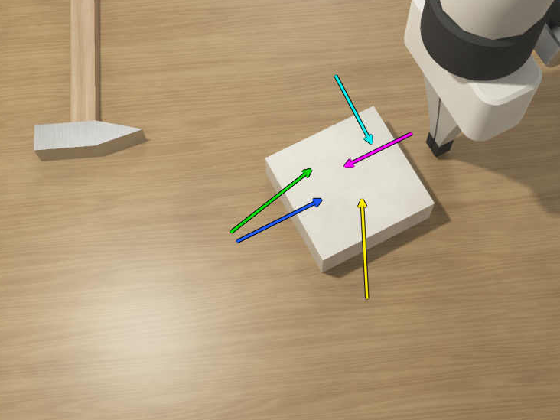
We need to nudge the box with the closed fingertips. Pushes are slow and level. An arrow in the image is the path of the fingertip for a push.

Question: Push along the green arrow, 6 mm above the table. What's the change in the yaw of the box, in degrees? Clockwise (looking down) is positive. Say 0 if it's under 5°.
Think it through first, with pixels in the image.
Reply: The push goes from [231, 231] to [310, 170].
In the image, it goes mostly right.
The center of mass is at [347, 188]. Projected to the push's height, it's at [347, 193].
The push's line passes above the center of mass.
Pushing right, above the center of mass, turns it clockwise.
Answer: 21
